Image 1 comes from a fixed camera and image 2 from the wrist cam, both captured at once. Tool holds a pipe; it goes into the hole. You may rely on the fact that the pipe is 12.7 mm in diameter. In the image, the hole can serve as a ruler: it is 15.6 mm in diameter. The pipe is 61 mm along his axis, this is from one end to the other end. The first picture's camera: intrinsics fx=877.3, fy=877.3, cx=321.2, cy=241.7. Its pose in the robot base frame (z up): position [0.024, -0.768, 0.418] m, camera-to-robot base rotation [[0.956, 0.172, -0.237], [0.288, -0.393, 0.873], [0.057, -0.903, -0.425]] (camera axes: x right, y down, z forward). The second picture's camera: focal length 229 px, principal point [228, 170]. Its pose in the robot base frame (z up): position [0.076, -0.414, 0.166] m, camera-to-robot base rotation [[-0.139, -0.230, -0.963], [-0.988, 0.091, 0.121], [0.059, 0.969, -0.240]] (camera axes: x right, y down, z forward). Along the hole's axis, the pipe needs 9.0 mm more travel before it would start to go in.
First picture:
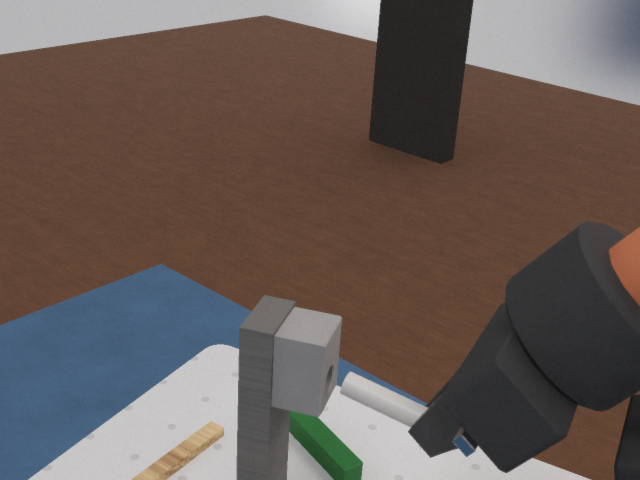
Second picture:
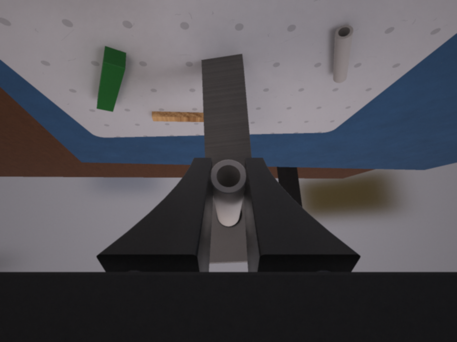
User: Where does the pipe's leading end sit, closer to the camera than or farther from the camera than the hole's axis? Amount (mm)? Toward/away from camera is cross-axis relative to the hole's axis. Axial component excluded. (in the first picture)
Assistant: Closer, 1.2 mm

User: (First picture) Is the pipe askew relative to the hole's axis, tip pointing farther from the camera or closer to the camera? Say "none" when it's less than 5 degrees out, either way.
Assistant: none

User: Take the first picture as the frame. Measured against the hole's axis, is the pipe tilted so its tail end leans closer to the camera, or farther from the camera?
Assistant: Closer

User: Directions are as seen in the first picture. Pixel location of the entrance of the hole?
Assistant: [329, 380]

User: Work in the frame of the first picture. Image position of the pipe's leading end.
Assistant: [345, 382]

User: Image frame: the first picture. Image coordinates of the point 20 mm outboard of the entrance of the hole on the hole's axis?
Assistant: [366, 388]

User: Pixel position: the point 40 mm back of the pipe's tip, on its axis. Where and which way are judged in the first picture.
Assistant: [415, 416]

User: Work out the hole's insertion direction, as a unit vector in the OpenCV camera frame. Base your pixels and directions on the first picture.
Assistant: [-0.96, -0.17, 0.24]

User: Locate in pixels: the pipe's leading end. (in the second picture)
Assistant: [228, 215]

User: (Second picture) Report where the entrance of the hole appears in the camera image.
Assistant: [229, 213]

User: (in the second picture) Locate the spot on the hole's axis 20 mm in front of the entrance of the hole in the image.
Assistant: [224, 212]

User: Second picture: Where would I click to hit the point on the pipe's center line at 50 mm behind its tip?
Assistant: [228, 186]

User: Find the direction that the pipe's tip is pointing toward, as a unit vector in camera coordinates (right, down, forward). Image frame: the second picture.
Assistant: [0.00, 0.40, 0.92]

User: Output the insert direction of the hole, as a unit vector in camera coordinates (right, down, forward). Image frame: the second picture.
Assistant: [0.14, 0.23, 0.96]

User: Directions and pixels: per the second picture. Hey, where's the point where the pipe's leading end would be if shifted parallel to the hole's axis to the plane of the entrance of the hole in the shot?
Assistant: [230, 215]

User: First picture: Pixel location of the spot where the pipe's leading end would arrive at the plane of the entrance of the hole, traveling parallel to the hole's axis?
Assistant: [329, 379]

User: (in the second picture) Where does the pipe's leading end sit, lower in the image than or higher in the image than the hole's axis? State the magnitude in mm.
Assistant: Lower, 1.2 mm
